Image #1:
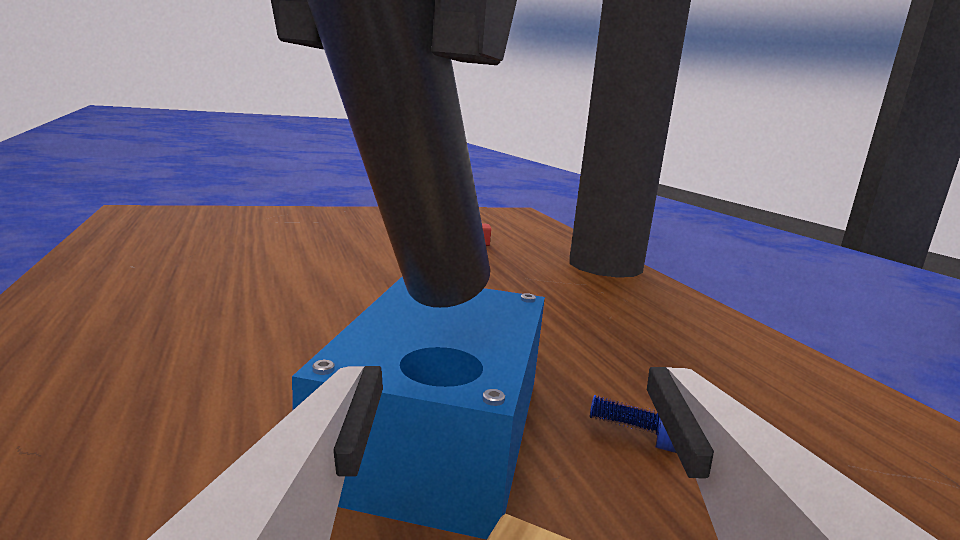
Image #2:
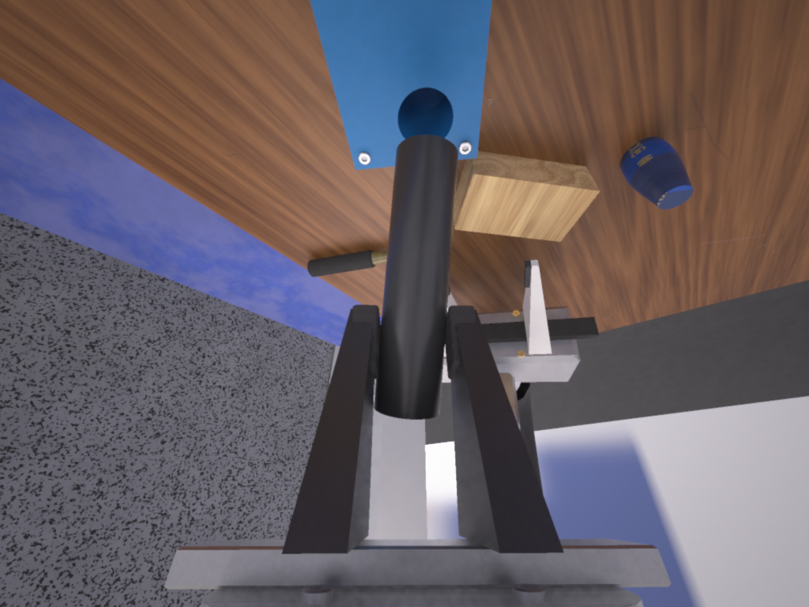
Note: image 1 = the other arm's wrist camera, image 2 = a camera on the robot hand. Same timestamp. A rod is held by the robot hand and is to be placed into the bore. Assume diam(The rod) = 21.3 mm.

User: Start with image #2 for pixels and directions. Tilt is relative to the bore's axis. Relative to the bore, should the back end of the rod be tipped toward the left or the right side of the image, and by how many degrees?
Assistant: Toward the right side, 6.9 degrees

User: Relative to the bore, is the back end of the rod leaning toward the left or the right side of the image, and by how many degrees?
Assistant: Toward the left side, 6.9 degrees

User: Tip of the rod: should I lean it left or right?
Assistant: Left.

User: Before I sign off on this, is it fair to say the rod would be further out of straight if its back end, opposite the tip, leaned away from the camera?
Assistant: Yes

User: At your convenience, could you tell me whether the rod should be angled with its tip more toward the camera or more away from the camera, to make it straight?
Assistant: Away
